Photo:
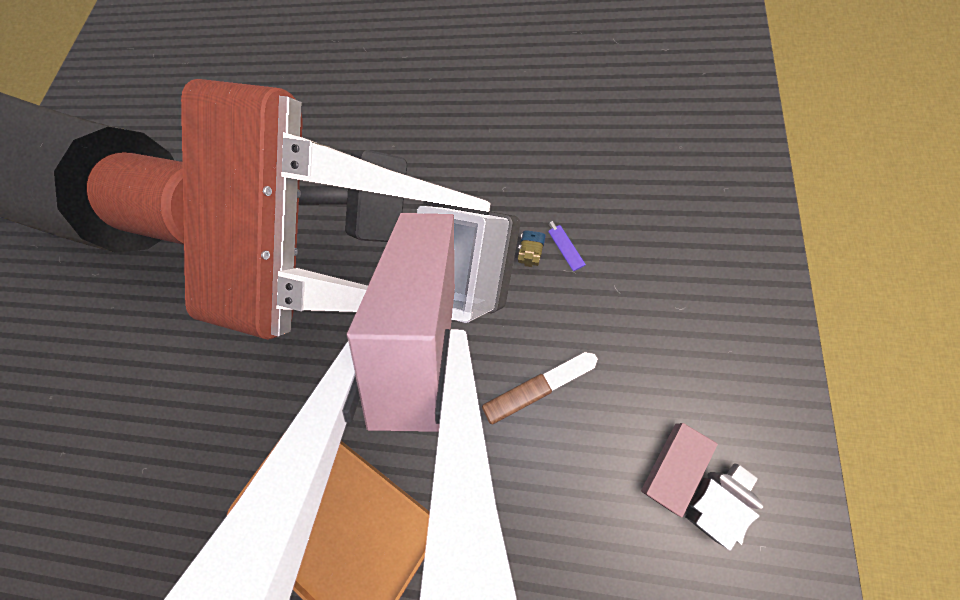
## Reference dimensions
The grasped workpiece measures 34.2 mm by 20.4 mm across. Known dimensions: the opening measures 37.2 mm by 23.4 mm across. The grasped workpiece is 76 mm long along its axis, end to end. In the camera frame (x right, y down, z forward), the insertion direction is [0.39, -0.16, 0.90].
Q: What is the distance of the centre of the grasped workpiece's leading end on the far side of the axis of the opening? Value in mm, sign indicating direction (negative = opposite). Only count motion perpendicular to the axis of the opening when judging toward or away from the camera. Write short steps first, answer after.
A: Leading end at (429, 252), opening at (443, 264)
Gap along the axis ≈ 13.0 mm
Pushed straight in, it lands at (444, 250)
Its miss has a component of 3.5 px to the near side
Scale that way ≈ 1.99 px/mm
Offset = 3.5 / 1.99 = 1.8 mm
Answer: -1.8
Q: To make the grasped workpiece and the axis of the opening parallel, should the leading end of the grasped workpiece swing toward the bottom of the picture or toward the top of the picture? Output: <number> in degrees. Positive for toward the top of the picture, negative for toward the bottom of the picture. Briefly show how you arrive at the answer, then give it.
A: Leading end at (429, 252)
50 mm back along its center line: (411, 326)
If it were straight, that would be at (344, 261)
The difference has a component of 74.5 px toward the bottom of the picture
At about 3.3 px/mm, that's 74.5 / 3.3 = 22.6 mm
Its back end leans asin(22.6 / 50) = 27° that way, so its leading end points toward the top of the picture
Answer: -27
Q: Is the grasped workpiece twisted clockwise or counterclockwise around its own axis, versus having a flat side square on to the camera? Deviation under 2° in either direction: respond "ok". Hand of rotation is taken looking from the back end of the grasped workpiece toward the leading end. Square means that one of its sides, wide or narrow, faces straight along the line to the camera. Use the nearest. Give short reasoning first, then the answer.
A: Across its leading end, its midline runs from (406, 251) to (452, 252)
Square to the camera, that would run from (406, 246) to (451, 257)
So it's rolled about 14° counterclockwise
Answer: counterclockwise
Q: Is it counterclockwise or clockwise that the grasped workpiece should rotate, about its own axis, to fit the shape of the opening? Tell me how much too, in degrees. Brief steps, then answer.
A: Across its leading end, its midline runs from (406, 251) to (452, 252)
Matched to the opening, that would run from (406, 250) to (452, 254)
So it's rolled about 4° counterclockwise
Answer: clockwise, 4°
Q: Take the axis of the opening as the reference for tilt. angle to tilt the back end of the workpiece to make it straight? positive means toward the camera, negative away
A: -19°
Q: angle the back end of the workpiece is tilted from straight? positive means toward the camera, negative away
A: +19°
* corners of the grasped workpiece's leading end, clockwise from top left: (403, 214), (451, 215), (453, 286), (409, 285)
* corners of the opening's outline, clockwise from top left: (425, 218), (473, 227), (460, 310), (415, 298)
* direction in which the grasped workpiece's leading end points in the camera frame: [0.00, -0.56, 0.83]
